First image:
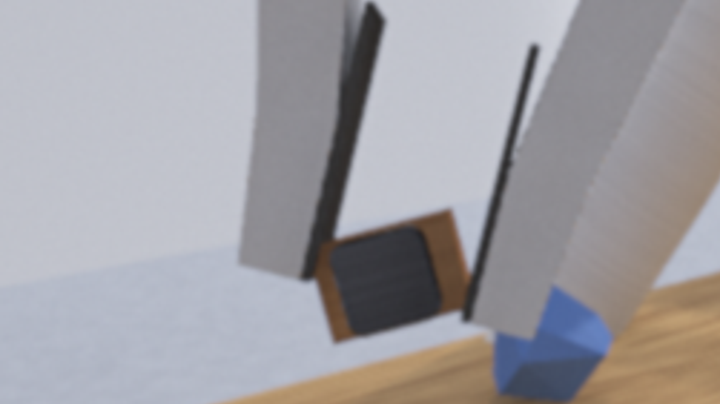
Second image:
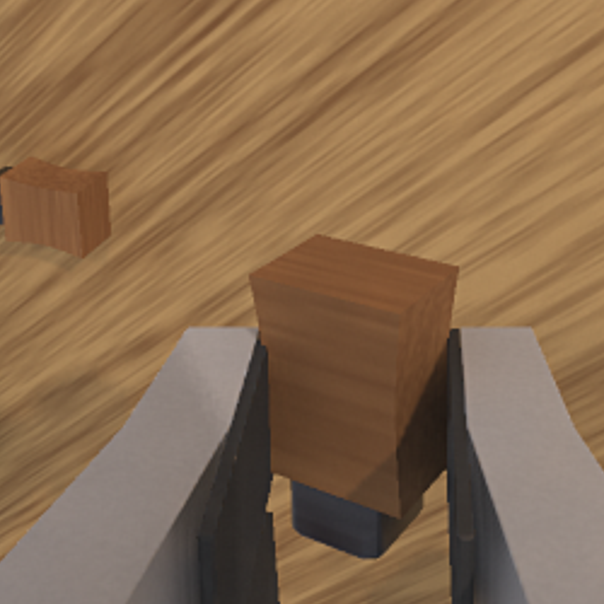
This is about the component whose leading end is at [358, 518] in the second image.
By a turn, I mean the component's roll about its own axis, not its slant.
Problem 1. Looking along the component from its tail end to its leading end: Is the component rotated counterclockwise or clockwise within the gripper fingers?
Clockwise
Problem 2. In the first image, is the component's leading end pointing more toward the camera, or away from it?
Toward
